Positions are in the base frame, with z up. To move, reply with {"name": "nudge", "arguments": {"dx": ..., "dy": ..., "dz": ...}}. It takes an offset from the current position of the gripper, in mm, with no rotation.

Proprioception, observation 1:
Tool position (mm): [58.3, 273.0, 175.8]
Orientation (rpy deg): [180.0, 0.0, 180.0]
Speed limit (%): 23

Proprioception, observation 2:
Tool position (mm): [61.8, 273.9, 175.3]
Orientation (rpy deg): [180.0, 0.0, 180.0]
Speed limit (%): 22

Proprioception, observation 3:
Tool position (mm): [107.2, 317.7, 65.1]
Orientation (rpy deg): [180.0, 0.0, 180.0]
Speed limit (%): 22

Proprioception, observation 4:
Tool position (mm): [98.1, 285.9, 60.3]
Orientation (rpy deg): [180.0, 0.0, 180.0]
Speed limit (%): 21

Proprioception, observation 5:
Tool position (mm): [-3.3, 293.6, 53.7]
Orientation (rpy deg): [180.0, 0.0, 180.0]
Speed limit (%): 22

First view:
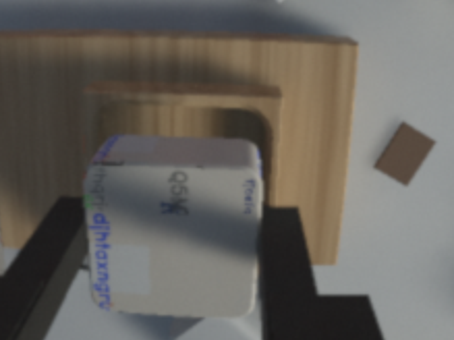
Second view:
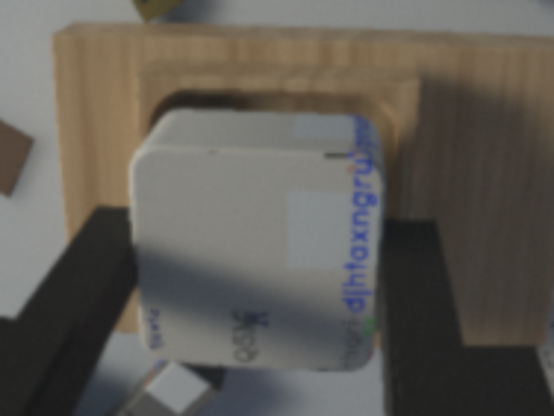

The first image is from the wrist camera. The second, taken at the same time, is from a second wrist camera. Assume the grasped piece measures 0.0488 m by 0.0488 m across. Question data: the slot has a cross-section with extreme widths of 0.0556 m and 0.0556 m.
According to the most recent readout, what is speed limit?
22%
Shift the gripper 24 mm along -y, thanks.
{"name": "nudge", "arguments": {"dx": 0.0, "dy": -24.0, "dz": 0.0}}
